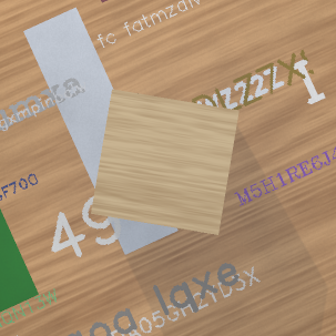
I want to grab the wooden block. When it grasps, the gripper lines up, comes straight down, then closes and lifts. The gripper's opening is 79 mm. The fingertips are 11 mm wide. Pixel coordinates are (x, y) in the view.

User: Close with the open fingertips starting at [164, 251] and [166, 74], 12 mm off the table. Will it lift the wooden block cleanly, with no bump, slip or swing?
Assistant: Yes.
